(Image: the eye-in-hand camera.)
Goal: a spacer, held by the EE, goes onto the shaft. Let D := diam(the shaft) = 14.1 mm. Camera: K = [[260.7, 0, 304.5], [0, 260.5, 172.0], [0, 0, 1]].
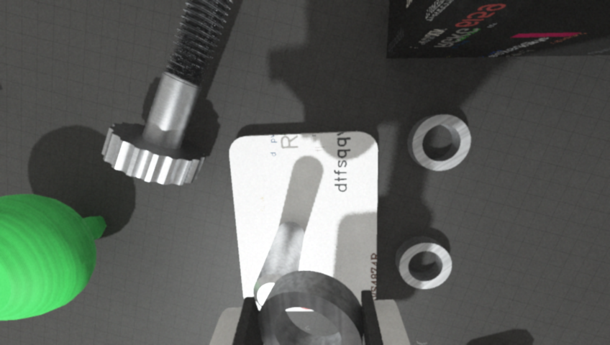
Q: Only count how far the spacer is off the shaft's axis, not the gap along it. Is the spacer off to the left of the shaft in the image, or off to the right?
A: It's off to the right.
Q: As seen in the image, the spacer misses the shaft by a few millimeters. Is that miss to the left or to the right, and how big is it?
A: To the right, 12.8 mm
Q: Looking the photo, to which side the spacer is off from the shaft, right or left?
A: Right
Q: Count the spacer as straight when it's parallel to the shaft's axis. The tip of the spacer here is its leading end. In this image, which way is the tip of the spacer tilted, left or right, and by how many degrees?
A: Right, 11 degrees
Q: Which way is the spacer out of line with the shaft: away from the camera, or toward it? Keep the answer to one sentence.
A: It is out of line toward the camera.
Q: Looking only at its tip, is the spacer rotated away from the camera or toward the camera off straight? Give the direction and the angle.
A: Toward the camera, 8°
